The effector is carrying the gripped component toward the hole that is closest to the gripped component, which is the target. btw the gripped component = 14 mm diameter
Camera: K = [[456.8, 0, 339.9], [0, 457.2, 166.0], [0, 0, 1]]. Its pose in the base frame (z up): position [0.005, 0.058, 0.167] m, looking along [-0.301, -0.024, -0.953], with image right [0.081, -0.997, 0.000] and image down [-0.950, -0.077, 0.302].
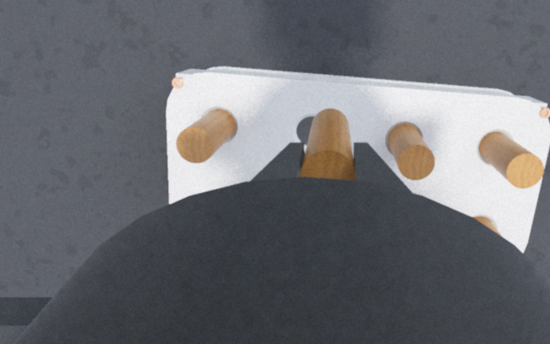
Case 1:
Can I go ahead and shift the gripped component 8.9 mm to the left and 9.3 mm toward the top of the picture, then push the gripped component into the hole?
Not yet. That move goes the wrong way. Move the gripped component 8.9 mm to the left and 9.3 mm toward the bottom of the picture. Then push it straight in.
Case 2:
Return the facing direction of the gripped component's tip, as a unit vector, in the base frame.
[0.00, 0.01, -1.00]
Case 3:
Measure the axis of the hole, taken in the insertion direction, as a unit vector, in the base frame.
[0.00, 0.00, -1.00]
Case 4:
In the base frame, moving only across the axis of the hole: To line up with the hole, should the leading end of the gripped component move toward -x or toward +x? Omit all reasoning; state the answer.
-x
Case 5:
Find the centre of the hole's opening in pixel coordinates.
[311, 132]
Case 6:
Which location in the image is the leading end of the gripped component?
[330, 126]
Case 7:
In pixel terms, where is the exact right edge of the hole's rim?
[327, 132]
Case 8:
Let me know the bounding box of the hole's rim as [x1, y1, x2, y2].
[295, 116, 327, 148]
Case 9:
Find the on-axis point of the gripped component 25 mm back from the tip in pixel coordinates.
[329, 143]
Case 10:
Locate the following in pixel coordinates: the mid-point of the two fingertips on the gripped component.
[328, 152]
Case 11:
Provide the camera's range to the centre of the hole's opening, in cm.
20.4 cm
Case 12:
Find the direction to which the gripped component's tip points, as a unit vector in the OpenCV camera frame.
[-0.01, -0.30, 0.95]
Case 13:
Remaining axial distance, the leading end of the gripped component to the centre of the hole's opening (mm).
Can't tell exactly from nearly end-on: probably 22 to 43 mm. A side view would help.
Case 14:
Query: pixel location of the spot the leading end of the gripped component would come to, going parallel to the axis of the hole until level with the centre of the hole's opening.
[331, 112]
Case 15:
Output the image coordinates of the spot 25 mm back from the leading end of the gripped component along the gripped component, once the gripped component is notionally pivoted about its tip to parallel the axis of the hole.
[328, 143]
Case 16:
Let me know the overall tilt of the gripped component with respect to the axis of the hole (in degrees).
1
